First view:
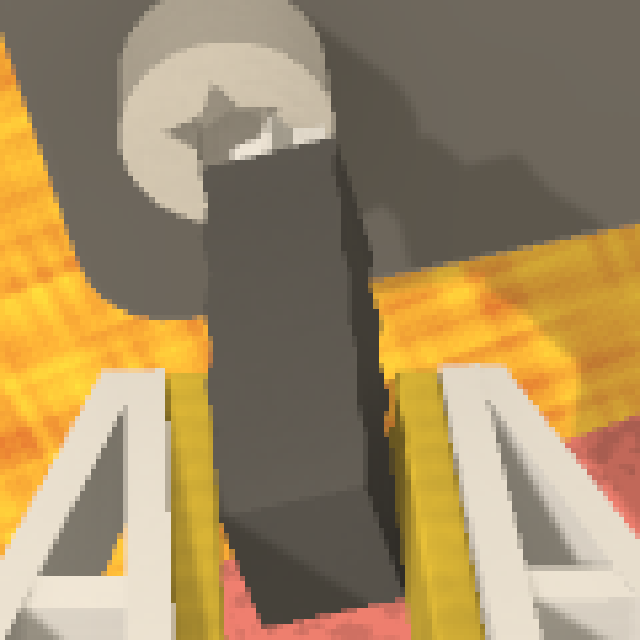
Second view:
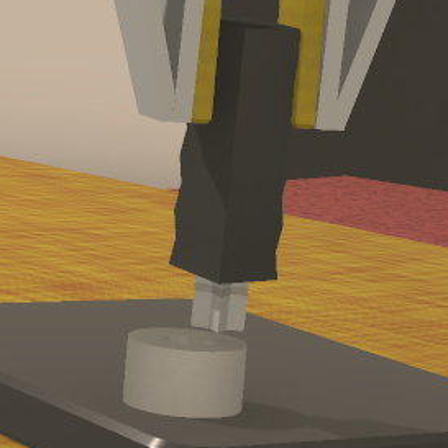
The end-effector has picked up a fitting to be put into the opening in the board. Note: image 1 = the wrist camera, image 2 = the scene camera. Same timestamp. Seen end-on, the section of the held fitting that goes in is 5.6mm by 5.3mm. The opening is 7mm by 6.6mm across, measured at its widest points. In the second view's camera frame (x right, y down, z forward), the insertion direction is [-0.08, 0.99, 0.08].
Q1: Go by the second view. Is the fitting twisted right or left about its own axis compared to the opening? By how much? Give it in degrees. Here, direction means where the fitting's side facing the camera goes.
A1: right, 3°
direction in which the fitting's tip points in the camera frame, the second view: [-0.09, 0.98, 0.15]
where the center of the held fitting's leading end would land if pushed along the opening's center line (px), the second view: (215,340)
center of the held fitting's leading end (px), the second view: (216,326)
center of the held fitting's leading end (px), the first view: (282,148)
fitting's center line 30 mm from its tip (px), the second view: (246,44)
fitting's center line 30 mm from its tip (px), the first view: (310,524)
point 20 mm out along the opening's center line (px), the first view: (241,343)
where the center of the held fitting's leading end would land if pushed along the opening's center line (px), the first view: (281,134)
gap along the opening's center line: 1.5 mm
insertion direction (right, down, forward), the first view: [-0.01, -0.56, 0.83]
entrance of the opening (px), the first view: (226,134)
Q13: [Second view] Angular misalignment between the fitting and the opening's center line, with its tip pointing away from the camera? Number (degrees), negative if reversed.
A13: +4
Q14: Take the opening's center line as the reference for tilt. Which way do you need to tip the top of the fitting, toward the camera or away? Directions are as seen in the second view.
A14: away
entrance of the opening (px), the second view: (187,339)
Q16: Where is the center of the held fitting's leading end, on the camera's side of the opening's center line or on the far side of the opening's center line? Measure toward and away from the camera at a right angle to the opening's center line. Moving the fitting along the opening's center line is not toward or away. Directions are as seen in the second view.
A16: far side
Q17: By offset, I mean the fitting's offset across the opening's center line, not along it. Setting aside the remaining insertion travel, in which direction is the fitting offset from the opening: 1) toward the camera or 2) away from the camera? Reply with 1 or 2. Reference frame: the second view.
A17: 2
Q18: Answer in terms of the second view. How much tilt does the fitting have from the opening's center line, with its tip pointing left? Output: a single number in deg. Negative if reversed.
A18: +1
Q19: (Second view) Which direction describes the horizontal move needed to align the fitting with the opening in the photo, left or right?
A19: Left
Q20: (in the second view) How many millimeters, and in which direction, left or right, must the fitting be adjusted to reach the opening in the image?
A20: 2.9 mm, left
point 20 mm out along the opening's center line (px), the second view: (203,150)
